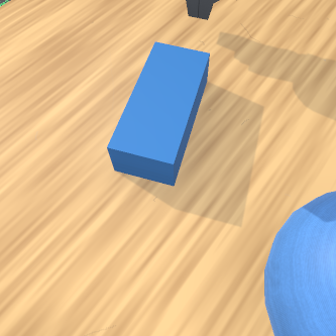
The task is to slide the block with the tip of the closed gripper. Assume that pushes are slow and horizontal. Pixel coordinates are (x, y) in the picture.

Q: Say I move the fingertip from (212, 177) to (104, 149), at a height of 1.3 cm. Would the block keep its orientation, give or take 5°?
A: No
